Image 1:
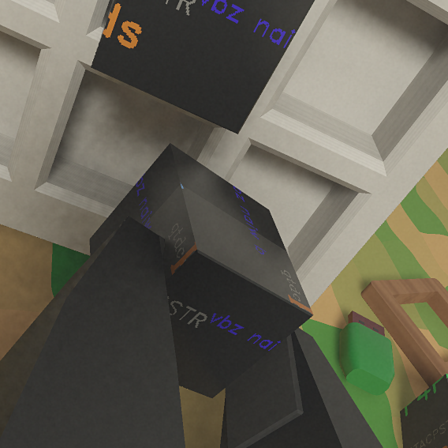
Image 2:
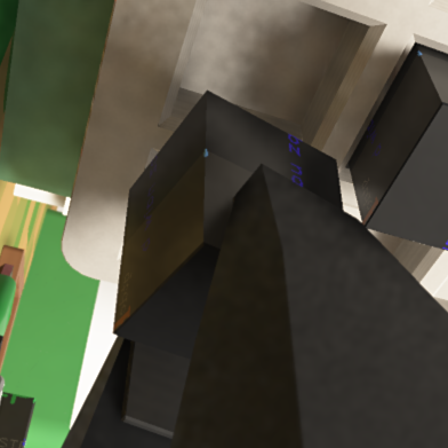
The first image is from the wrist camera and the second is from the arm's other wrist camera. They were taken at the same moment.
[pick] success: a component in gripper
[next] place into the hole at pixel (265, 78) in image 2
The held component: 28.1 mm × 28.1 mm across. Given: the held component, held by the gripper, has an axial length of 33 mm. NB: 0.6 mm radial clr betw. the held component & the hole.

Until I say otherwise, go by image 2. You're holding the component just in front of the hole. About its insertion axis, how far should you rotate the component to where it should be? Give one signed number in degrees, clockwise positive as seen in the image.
-15°
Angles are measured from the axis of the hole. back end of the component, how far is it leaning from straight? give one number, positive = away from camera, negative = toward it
+9°
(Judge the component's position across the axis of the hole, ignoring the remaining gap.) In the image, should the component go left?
No
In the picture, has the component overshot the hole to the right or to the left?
It has overshot to the left.
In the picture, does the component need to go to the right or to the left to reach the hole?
It needs to go to the right.
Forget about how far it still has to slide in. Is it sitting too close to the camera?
No
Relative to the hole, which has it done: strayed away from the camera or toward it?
away
